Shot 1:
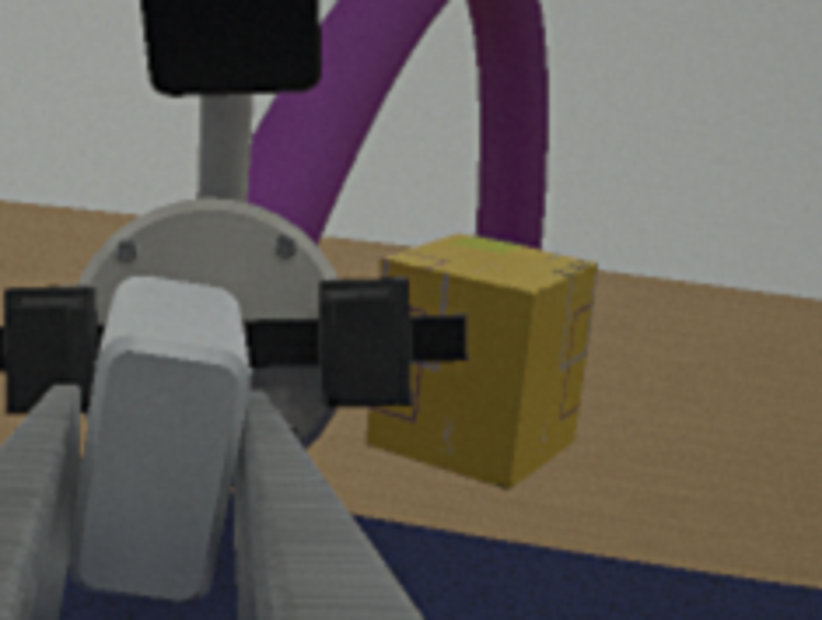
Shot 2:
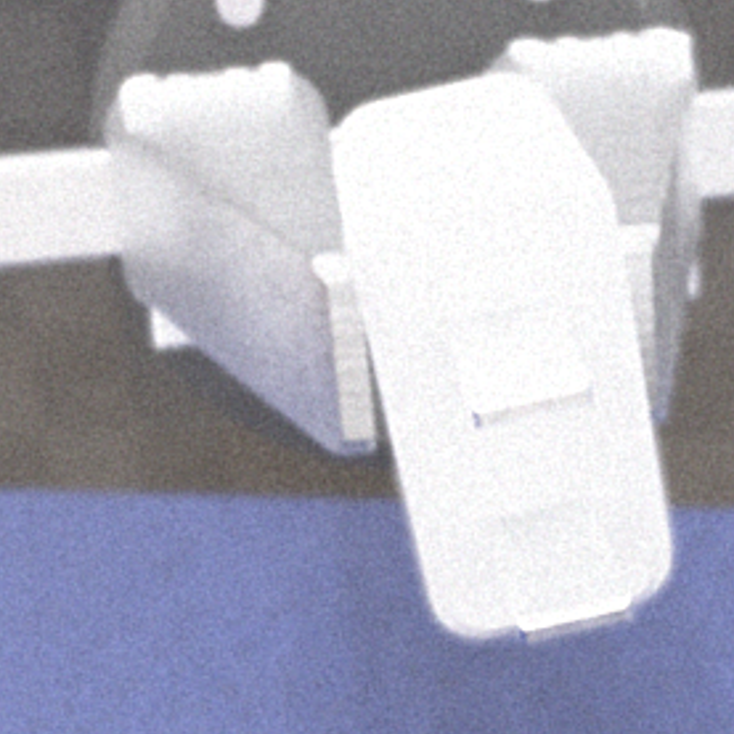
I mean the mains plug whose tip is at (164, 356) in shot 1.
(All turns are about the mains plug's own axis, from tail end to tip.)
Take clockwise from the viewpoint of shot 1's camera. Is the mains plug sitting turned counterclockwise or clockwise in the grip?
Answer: Clockwise
